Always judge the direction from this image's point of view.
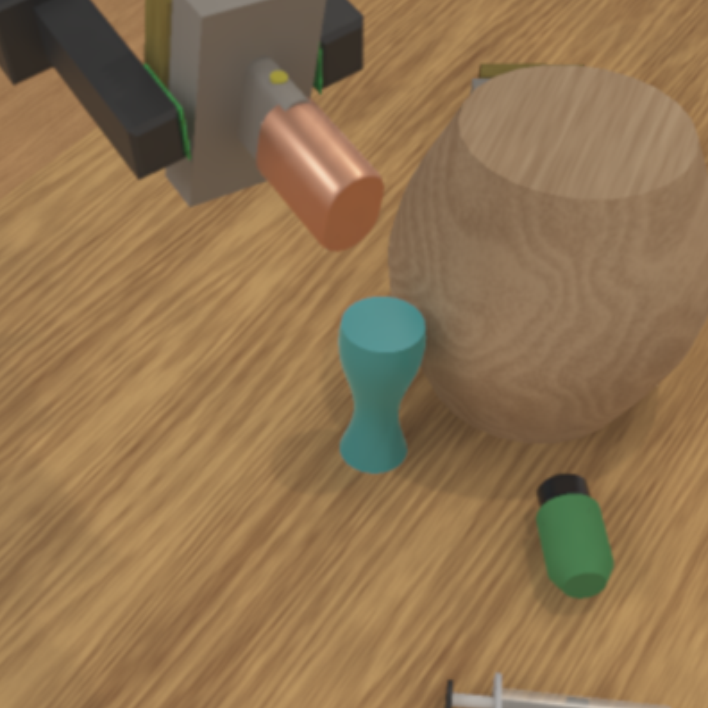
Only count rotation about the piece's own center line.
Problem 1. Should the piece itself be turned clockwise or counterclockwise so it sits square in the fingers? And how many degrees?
11 degrees counterclockwise
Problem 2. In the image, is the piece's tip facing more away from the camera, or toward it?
toward
